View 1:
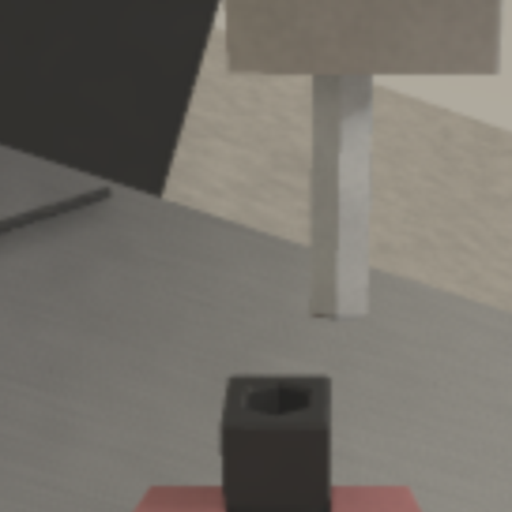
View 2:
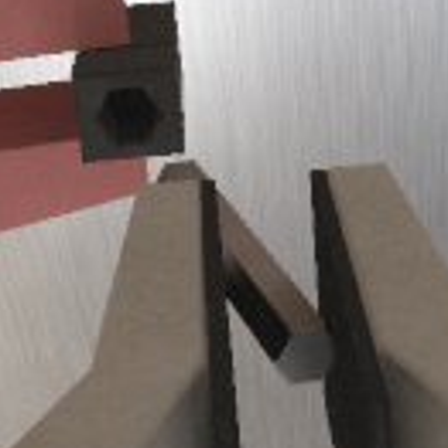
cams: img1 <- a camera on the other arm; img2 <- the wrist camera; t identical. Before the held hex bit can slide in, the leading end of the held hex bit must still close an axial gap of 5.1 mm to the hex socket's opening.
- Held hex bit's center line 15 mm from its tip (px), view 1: (342, 111)
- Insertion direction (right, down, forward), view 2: [-0.05, -0.43, 0.90]
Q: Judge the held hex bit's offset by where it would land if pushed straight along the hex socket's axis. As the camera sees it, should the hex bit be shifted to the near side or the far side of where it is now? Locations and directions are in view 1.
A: the near side
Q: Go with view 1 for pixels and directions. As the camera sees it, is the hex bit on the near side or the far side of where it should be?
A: the far side
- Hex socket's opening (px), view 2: (128, 116)
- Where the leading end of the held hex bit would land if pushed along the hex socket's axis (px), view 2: (179, 162)
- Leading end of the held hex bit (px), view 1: (338, 315)
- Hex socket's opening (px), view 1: (277, 398)
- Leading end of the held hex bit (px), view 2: (179, 184)
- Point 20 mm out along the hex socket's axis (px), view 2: (120, 205)
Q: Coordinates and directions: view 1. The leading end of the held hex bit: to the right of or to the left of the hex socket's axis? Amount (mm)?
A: Right, 4.7 mm
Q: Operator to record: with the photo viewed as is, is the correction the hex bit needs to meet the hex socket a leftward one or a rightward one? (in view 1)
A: Leftward
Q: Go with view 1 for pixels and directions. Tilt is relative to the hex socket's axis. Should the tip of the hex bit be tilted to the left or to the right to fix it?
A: The tip should be tilted to the right.
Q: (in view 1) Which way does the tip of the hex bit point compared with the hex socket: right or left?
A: Left
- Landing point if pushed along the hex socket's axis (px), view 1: (338, 376)
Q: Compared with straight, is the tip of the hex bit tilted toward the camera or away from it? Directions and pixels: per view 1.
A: The tip is tilted 15° toward the camera.
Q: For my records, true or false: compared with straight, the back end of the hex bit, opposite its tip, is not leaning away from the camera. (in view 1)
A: False
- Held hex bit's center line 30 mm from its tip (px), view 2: (301, 346)
